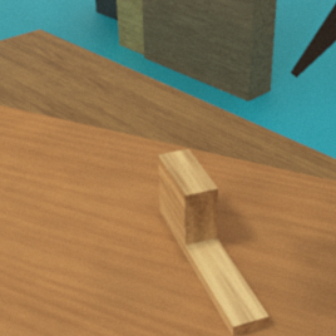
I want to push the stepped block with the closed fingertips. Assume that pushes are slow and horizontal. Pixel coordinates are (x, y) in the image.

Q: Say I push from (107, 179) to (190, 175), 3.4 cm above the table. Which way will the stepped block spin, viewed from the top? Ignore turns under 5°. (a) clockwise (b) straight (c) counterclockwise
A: a
